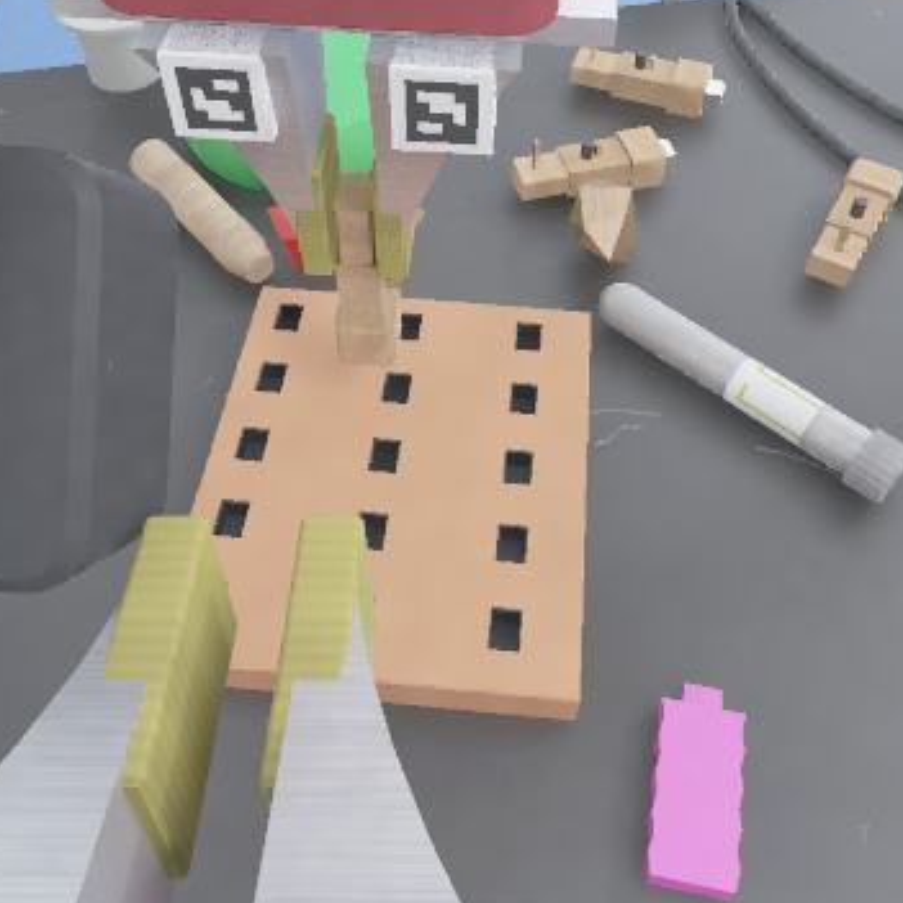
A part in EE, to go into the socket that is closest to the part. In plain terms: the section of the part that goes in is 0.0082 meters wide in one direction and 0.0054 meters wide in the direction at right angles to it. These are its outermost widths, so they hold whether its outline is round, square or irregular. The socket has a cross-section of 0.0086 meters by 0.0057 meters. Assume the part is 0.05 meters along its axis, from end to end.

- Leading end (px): (372, 355)
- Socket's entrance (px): (396, 387)
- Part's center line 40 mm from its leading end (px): (359, 228)
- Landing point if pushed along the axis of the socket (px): (375, 386)
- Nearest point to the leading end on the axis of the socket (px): (394, 356)
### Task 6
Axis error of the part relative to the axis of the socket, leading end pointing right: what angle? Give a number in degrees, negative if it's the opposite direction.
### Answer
+1
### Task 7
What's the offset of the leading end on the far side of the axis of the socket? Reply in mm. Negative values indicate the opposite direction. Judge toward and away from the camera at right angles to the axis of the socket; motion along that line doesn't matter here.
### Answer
+0.8
